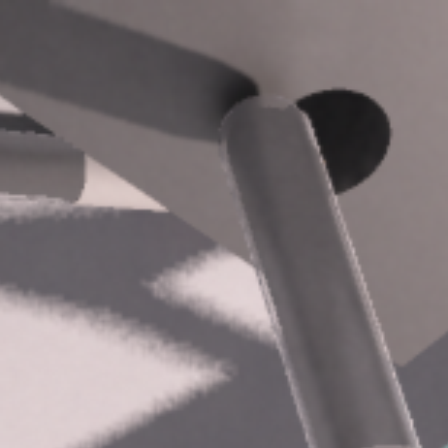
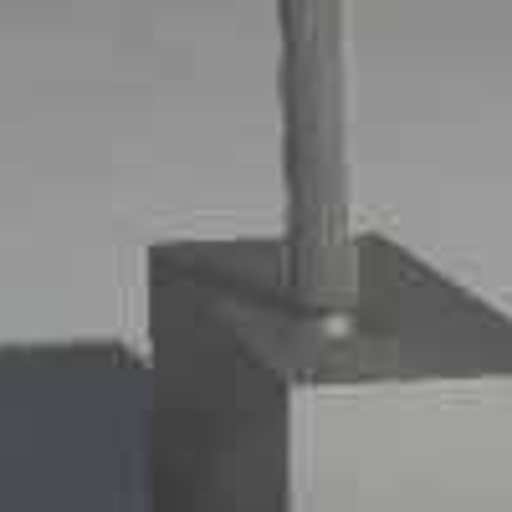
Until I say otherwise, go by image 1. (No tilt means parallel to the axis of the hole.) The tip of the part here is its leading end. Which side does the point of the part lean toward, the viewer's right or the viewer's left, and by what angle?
The viewer's right, 2°
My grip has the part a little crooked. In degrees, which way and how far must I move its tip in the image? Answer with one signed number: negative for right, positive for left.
2°
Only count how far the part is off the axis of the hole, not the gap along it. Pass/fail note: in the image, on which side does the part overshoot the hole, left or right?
Left
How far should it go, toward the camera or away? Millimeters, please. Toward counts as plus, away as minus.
-5.4 mm
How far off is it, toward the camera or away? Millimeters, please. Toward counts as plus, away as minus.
+5.4 mm
